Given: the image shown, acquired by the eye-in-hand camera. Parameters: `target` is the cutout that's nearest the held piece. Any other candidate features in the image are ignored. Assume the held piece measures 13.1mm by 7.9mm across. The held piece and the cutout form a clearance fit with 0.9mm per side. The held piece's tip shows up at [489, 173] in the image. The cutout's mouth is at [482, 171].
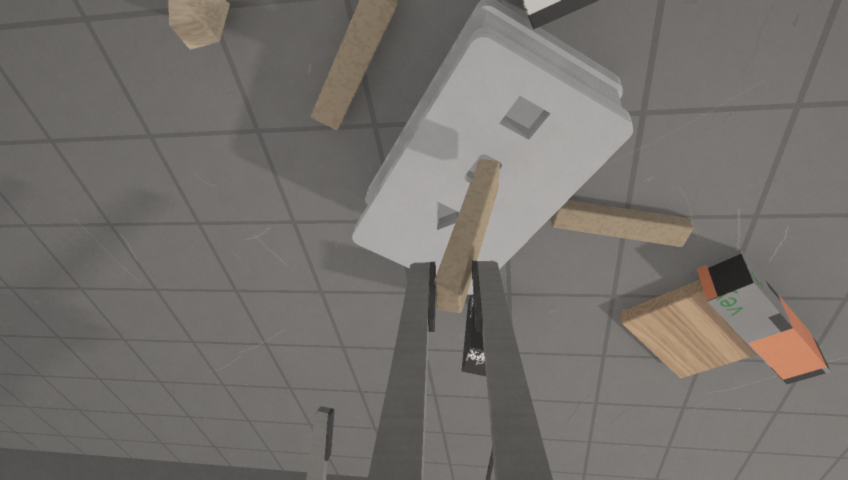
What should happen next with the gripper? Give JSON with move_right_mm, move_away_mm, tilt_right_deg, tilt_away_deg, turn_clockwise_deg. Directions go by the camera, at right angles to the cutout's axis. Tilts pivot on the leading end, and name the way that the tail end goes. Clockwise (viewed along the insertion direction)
{"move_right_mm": -2.4, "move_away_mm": 5.3, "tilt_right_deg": 8, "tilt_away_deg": 1, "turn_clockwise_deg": 32}
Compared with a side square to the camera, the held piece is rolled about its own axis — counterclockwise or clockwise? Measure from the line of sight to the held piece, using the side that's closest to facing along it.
counterclockwise
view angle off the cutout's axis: 36 deg
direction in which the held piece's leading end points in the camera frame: [0.27, -0.65, 0.71]
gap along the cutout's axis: 8.1 mm
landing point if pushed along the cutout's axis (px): [489, 161]
